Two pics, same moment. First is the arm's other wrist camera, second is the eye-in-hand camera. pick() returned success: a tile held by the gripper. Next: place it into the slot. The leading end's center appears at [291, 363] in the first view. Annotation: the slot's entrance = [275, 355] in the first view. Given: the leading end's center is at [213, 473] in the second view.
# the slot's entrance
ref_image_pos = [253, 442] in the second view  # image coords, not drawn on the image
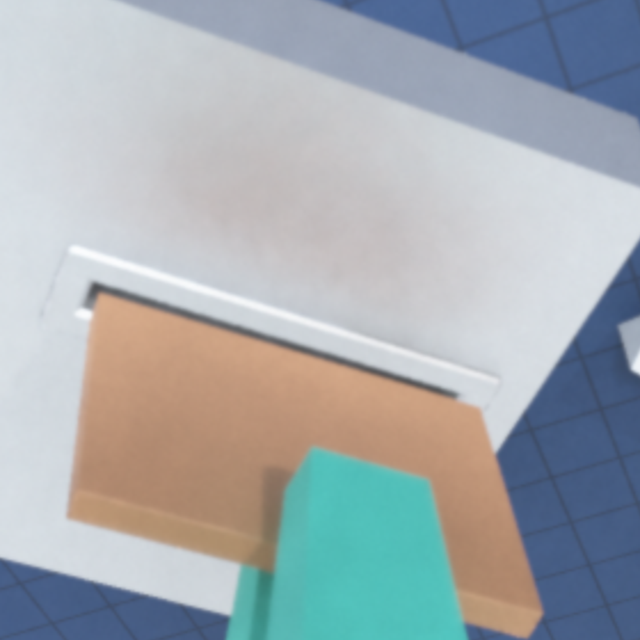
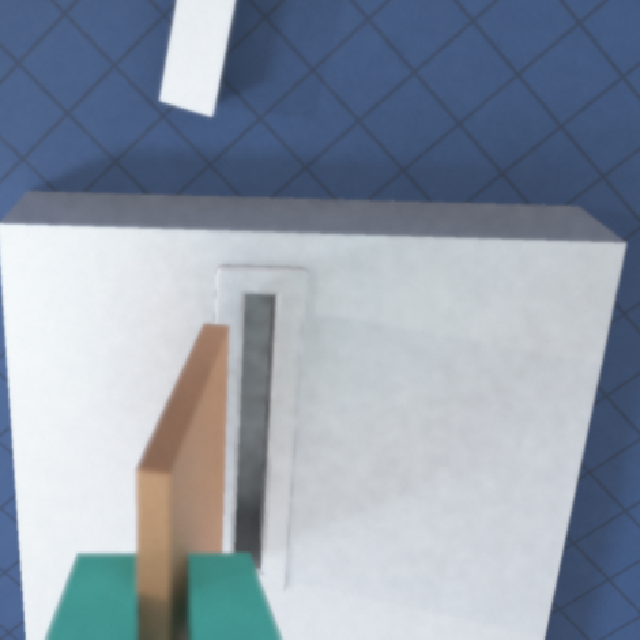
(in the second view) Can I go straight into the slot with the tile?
No. Swing the tile's rear end 8° right, pivoting on its leading end. Shift the tile 6 mm right. Then slide it straight in.
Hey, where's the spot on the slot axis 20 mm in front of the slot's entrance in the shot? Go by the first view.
[275, 469]
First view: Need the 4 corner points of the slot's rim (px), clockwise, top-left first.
[92, 284], [460, 397], [445, 421], [80, 312]
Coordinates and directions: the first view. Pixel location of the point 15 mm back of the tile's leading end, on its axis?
[299, 437]
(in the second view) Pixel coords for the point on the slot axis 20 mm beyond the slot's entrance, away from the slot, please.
[255, 523]
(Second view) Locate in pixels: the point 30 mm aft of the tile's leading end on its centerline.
[167, 618]
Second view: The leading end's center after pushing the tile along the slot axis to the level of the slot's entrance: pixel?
[214, 443]
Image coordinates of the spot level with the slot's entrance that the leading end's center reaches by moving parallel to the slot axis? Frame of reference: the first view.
[290, 319]
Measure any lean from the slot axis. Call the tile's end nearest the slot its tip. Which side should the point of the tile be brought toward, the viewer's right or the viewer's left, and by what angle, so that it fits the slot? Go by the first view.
The viewer's right, 3°
